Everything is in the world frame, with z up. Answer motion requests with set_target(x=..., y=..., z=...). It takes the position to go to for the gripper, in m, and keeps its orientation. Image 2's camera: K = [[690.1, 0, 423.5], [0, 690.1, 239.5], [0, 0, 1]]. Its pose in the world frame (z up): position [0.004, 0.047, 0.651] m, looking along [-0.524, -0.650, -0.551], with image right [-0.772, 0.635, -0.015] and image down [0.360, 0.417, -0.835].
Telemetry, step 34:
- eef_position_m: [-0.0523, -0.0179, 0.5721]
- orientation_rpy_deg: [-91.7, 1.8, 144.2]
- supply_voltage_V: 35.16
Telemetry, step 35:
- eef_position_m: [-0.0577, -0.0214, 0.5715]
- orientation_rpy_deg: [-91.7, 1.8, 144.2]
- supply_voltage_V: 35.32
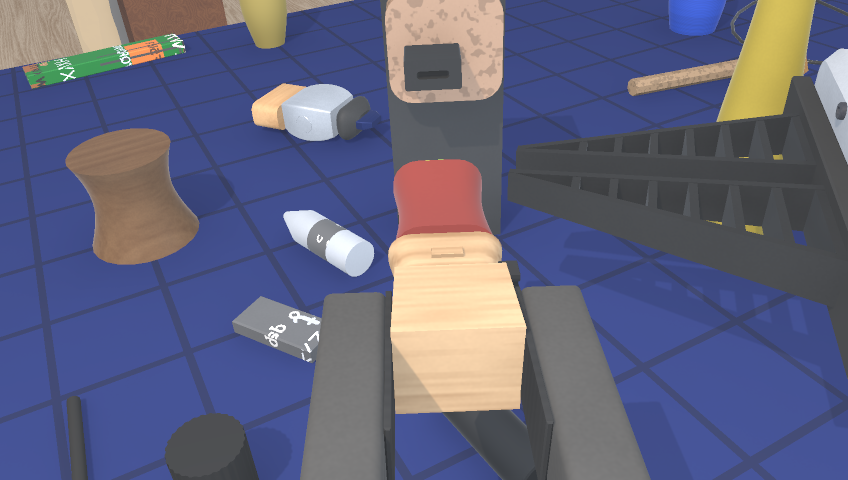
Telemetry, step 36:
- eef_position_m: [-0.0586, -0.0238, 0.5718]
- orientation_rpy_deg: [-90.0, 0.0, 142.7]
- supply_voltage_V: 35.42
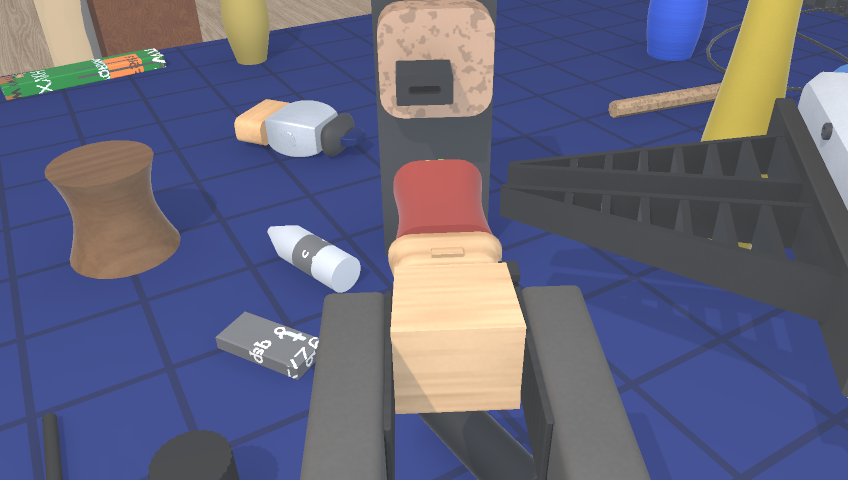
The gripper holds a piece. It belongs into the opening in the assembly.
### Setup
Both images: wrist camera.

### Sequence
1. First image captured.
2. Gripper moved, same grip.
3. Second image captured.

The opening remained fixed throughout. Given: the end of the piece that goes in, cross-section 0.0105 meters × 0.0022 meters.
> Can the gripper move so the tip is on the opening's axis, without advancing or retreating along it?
set_target(x=-0.0583, y=-0.0240, z=0.5671)
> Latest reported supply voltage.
35.42 V
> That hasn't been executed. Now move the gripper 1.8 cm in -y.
set_target(x=-0.0586, y=-0.0418, z=0.5718)
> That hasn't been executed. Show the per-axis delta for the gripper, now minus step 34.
[-0.0063, -0.0059, -0.0003]
